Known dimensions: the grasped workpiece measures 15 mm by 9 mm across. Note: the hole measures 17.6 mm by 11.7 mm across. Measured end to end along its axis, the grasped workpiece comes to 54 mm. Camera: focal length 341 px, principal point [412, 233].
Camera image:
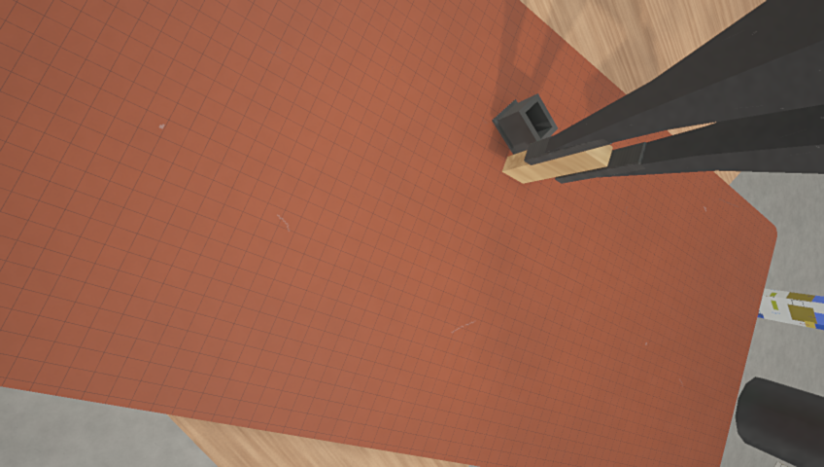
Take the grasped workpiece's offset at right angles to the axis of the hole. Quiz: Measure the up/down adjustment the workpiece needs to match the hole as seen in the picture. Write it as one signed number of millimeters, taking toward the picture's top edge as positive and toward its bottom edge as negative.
+23.0 mm
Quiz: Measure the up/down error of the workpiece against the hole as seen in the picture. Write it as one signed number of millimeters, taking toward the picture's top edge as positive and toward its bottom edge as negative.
-23.0 mm
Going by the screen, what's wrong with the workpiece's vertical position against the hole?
It's low
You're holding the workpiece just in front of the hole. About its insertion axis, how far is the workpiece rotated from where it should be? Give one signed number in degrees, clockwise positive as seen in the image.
-27°
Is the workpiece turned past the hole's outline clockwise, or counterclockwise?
counterclockwise
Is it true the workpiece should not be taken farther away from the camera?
No
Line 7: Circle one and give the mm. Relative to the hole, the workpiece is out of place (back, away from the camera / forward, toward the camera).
Forward, toward the camera, 26.0 mm
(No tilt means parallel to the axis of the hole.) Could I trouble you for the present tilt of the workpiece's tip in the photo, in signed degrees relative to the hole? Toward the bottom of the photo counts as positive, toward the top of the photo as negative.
+2°
